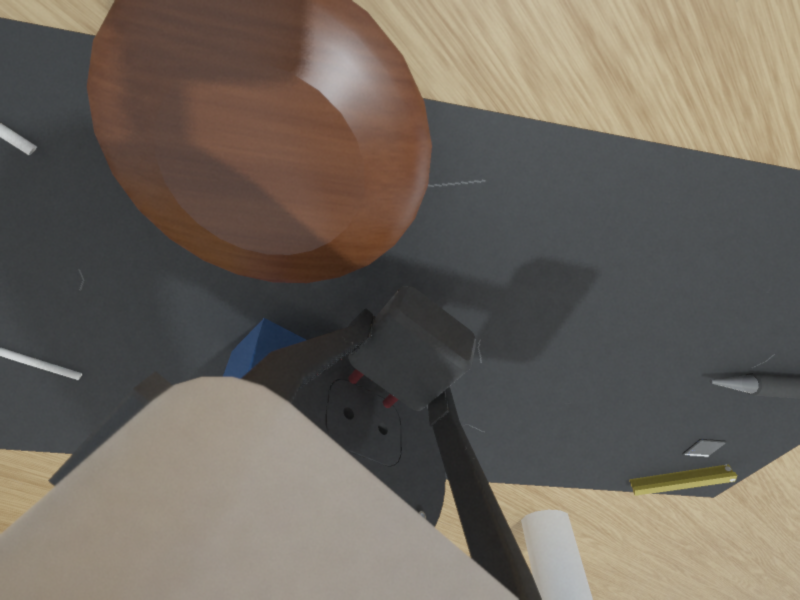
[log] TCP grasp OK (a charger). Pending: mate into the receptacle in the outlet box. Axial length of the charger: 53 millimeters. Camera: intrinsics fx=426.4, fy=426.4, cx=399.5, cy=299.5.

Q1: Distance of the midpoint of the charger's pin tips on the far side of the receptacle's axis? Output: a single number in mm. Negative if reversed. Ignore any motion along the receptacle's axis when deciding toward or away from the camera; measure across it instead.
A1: 9

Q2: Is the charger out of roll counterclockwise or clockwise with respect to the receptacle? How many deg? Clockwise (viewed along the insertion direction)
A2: clockwise, 20°
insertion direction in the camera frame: [-0.67, 0.55, 0.50]
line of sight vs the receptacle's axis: 47°
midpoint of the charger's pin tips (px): (369, 392)
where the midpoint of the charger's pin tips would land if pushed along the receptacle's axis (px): (365, 395)

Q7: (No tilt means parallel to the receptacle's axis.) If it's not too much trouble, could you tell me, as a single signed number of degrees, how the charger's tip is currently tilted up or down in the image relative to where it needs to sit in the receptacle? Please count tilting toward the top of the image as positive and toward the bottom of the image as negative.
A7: -7°

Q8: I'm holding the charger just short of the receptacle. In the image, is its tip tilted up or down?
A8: Down

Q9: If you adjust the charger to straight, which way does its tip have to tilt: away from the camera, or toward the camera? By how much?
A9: Toward the camera, 6 degrees
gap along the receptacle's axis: 3 mm

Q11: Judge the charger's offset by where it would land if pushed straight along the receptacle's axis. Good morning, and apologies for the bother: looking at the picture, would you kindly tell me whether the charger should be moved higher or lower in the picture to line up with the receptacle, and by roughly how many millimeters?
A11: Lower, by 10 mm

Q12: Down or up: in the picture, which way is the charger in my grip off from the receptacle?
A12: up
